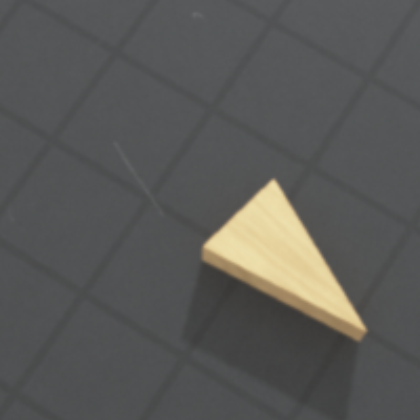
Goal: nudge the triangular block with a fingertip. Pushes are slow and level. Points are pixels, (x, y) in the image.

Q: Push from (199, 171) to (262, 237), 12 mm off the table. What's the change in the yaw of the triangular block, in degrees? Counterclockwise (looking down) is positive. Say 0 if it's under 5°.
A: 0
